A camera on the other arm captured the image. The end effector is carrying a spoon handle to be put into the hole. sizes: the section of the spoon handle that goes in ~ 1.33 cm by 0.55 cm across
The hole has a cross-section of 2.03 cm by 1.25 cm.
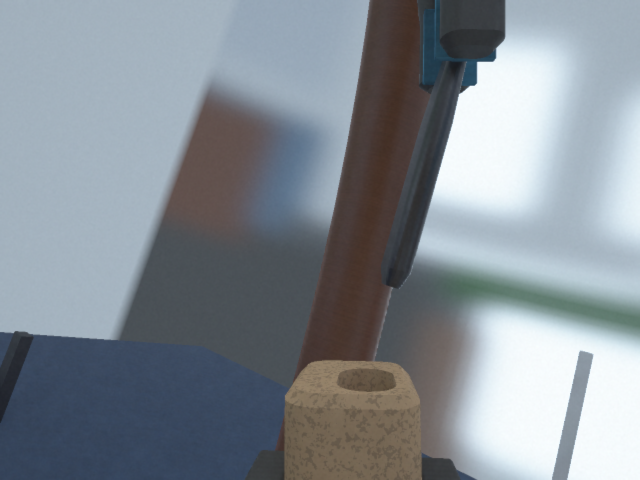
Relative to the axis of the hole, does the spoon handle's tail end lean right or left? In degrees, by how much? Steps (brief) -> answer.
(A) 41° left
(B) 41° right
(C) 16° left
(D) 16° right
Leading end at (390, 286)
50 mm back along its center line: (448, 79)
If it were straight, that would be at (387, 76)
The difference has a component of 60.9 px right
At about 4.33 px/mm, that's 60.9 / 4.33 = 14.1 mm
Its tail end leans asin(14.1 / 50) = 16° that way, so its leading end points left
So: D
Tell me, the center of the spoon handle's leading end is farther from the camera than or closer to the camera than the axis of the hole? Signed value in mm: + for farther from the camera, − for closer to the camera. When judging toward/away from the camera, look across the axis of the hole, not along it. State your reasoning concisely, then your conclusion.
Leading end at (390, 286), hole at (366, 378)
Gap along the axis ≈ 20.3 mm
Pushed straight in, it lands at (391, 376)
Its miss has a component of 3.0 px farther from the camera
Scale that way ≈ 1.1 px/mm
Offset = 3.0 / 1.1 = 2.7 mm
So: 2.7
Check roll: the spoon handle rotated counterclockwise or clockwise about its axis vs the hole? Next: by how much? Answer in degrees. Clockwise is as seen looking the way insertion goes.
counterclockwise, 7°
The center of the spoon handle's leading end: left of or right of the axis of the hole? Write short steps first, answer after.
Leading end at (390, 286), hole at (366, 378)
Gap along the axis ≈ 20.3 mm
Pushed straight in, it lands at (391, 376)
Its miss has a component of 25.5 px right
Scale that way ≈ 4.53 px/mm
Offset = 25.5 / 4.53 = 5.6 mm
So: right
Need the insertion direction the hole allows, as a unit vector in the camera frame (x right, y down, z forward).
[0.00, 1.00, -0.09]
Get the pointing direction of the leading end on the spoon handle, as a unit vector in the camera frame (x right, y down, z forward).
[-0.28, 0.96, -0.03]
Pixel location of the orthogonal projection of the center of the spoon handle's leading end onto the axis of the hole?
(365, 286)
